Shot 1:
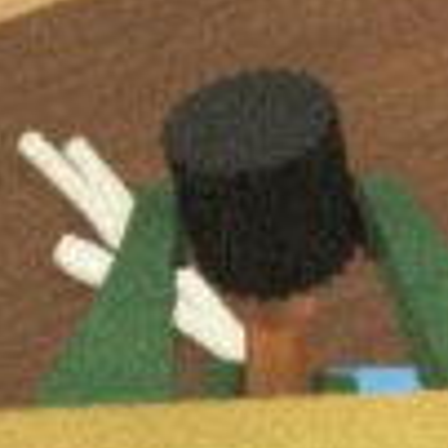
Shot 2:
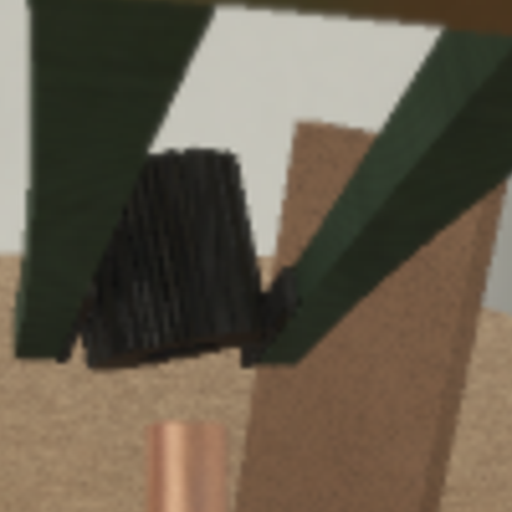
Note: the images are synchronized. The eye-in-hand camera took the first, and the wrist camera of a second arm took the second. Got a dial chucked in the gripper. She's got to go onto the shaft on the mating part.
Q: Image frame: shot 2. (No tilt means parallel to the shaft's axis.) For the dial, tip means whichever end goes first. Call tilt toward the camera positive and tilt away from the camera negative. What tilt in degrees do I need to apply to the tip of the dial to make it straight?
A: +3.7°

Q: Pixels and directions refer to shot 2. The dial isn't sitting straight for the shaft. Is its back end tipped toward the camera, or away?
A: Toward

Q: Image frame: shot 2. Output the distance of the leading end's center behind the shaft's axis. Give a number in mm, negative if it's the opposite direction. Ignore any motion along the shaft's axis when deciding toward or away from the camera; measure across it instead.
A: 2

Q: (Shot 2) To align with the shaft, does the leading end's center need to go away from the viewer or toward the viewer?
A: Toward

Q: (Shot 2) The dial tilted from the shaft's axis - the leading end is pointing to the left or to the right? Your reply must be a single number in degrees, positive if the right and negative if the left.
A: 10.0

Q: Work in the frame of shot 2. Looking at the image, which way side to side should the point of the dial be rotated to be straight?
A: Left

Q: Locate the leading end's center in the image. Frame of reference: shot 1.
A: [278, 243]

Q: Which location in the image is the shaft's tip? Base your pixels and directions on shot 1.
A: [278, 305]

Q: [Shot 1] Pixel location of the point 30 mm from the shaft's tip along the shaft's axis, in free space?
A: [280, 104]

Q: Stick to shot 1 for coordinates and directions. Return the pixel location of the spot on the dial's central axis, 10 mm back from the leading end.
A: [263, 180]

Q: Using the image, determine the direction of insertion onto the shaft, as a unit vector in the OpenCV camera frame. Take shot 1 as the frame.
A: [0.01, 0.82, 0.57]

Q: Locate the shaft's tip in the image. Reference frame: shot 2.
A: [185, 426]

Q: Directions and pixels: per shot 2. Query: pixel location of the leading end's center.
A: [179, 351]

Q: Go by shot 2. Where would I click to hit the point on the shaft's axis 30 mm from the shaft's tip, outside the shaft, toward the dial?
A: [181, 147]

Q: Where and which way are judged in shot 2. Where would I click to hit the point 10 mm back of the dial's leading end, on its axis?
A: [161, 260]

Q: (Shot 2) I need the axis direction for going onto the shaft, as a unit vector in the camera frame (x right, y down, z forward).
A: [0.02, 1.00, -0.05]

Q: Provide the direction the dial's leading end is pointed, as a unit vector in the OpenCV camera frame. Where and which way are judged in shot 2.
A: [0.19, 0.98, 0.01]

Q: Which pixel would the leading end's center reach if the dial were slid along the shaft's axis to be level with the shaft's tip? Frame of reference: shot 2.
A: [180, 428]

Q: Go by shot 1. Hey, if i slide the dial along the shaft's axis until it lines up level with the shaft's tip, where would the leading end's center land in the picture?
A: [277, 294]
